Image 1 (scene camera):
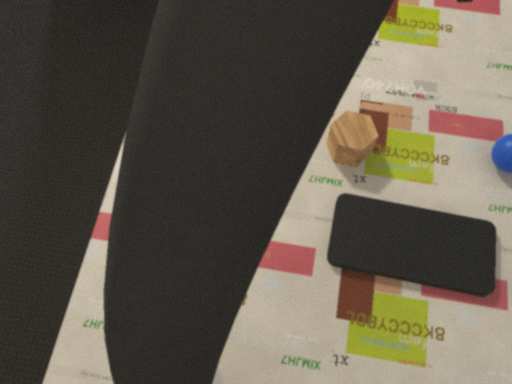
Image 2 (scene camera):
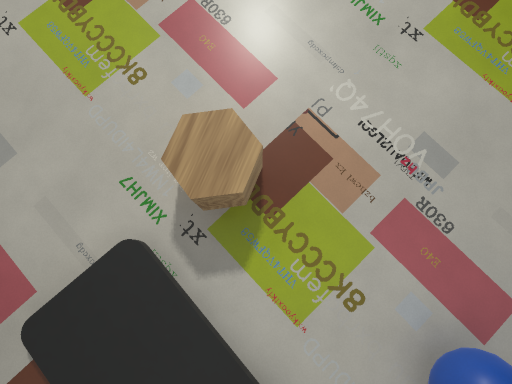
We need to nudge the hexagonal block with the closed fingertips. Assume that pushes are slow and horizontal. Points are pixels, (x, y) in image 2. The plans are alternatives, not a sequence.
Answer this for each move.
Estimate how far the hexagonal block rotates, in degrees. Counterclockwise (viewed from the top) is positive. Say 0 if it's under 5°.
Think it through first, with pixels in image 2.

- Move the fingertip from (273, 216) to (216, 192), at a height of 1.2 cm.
Center of mass: (216, 163)
Looking along the push, its line passes 1.4 cm left of the center of mass.
Pushing on the left turns it clockwise.
Answer: -27

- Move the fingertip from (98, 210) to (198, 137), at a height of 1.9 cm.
Center of mass: (216, 163)
Looking along the push, its line passes 1.7 cm left of the center of mass.
Pushing on the left turns it clockwise.
Answer: -39
